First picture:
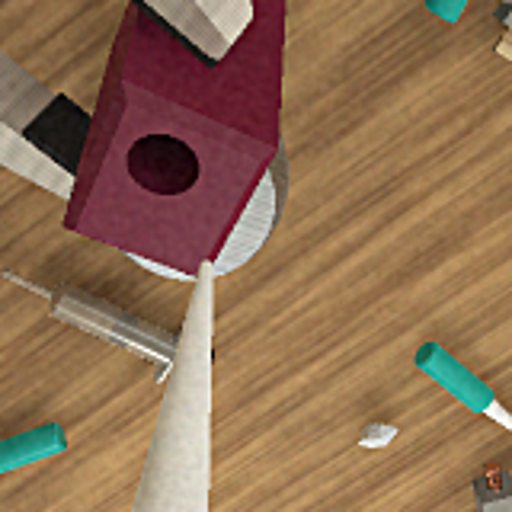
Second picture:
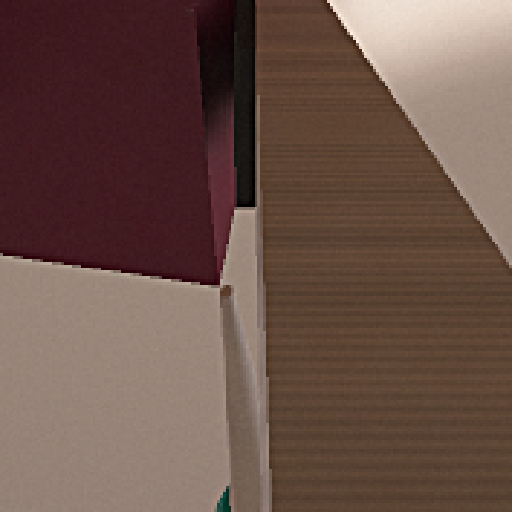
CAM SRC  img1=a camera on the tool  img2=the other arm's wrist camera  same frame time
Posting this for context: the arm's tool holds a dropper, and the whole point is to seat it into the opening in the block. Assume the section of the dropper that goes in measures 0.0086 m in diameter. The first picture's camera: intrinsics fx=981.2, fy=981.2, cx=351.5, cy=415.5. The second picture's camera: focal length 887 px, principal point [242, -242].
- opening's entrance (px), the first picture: [163, 165]
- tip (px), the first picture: [206, 266]
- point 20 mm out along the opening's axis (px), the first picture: [147, 252]
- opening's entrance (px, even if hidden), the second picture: [152, 196]
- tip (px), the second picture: [226, 291]
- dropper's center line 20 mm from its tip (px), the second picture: [242, 393]
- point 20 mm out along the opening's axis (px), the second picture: [167, 314]
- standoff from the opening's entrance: 24.7 mm
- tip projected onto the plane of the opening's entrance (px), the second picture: [214, 150]
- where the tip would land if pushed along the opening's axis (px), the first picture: [219, 156]
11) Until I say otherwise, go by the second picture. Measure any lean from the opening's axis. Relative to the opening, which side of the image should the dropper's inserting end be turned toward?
Right
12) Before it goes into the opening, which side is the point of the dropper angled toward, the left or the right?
It's angled toward the left.
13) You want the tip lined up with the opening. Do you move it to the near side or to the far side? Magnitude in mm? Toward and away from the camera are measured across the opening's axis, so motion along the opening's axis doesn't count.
4.7 mm to the near side
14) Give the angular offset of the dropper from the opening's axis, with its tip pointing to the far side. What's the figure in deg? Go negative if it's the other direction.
3.0
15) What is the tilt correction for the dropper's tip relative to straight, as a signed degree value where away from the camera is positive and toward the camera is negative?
-3.0°
